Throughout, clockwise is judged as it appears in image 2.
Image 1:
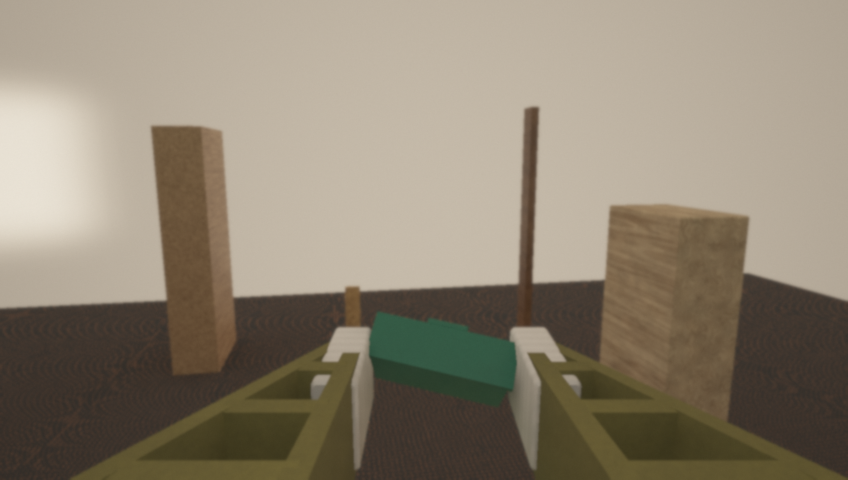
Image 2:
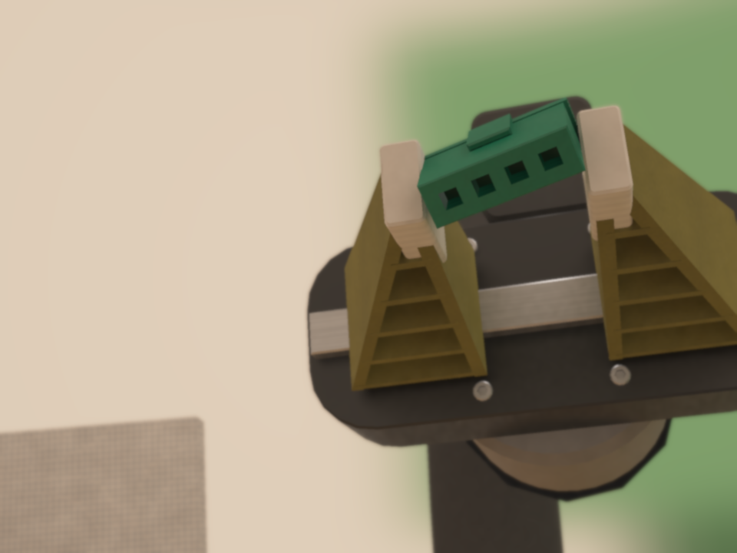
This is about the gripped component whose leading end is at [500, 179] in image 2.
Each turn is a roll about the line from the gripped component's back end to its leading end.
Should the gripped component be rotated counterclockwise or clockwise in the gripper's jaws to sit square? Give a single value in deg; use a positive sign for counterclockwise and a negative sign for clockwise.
-13
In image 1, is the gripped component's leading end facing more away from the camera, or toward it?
Away
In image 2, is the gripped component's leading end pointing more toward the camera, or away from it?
Toward
